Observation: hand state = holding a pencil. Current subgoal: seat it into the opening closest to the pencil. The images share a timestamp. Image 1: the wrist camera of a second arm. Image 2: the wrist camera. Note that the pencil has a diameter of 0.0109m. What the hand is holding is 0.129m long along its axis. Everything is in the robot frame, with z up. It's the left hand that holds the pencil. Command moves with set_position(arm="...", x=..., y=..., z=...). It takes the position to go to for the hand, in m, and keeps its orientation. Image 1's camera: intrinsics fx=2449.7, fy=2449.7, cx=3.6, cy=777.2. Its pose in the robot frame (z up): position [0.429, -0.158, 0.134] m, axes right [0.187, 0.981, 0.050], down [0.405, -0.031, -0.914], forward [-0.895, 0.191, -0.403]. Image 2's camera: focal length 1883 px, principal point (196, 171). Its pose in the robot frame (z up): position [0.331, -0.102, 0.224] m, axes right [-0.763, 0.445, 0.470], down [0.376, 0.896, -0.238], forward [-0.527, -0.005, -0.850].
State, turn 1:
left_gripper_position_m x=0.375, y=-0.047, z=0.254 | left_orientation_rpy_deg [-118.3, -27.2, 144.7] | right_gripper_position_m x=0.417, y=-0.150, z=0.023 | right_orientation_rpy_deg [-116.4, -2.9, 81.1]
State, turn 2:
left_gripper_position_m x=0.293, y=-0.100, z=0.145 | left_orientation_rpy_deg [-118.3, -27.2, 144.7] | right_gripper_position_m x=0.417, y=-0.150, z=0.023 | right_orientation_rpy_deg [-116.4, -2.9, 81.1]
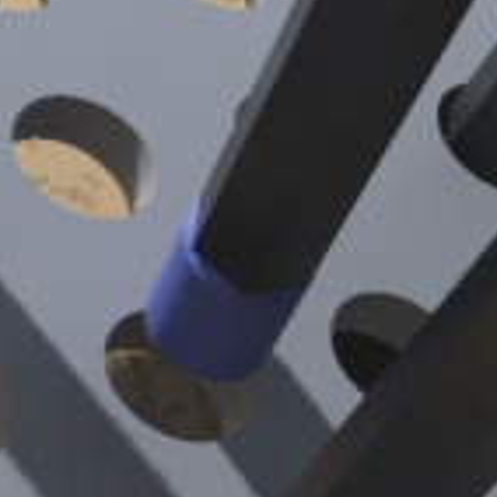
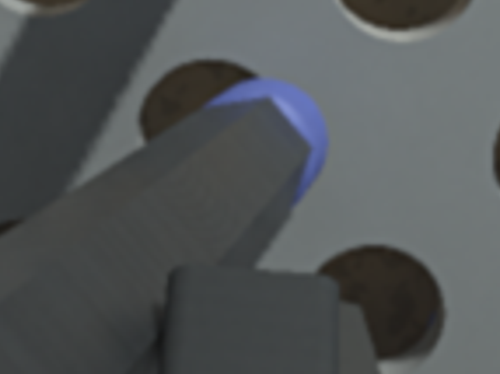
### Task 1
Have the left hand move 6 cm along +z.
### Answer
set_position(arm="left", x=0.293, y=-0.100, z=0.205)
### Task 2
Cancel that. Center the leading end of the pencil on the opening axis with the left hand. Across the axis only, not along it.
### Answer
set_position(arm="left", x=0.297, y=-0.103, z=0.143)
